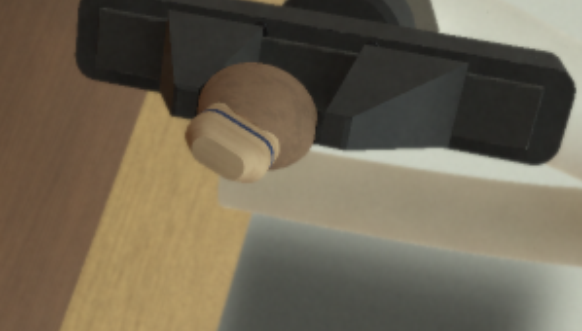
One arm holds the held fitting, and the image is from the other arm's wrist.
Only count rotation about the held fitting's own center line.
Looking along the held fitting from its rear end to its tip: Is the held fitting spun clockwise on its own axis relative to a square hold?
No

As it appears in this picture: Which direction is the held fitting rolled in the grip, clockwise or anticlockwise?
Clockwise
